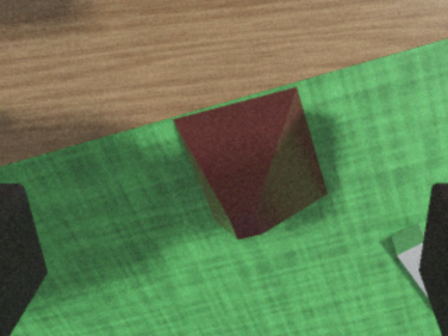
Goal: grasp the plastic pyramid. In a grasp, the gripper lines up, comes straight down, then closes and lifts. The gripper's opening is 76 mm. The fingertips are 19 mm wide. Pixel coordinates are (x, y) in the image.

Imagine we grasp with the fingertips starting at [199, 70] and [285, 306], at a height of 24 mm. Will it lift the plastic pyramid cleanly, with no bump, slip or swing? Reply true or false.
true
